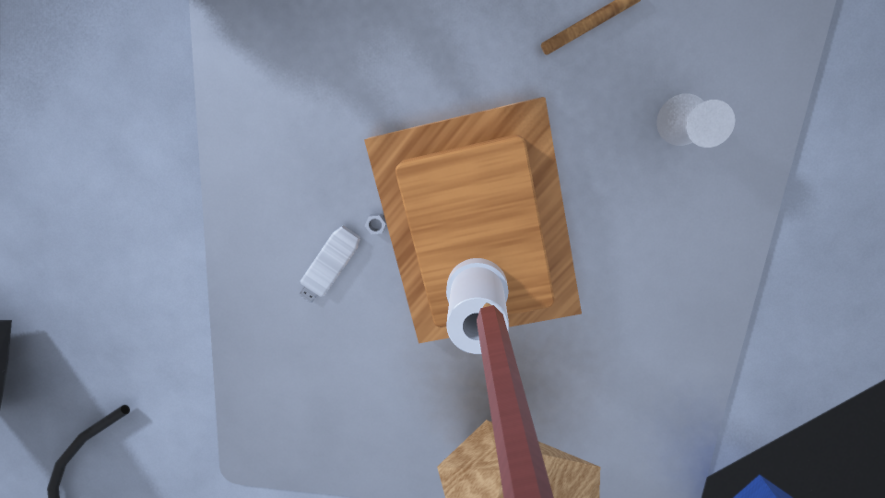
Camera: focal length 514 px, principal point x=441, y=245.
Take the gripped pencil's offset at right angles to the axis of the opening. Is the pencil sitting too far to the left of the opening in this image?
No
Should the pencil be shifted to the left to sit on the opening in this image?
Yes
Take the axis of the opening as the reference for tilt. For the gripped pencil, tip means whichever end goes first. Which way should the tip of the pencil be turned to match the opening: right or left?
Right
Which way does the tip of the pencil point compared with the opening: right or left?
Left
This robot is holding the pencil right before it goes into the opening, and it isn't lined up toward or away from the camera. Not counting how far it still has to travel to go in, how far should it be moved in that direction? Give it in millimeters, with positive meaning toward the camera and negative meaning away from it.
-12 mm
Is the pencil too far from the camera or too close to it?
Too close to the camera, by 12 mm.
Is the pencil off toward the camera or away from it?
toward
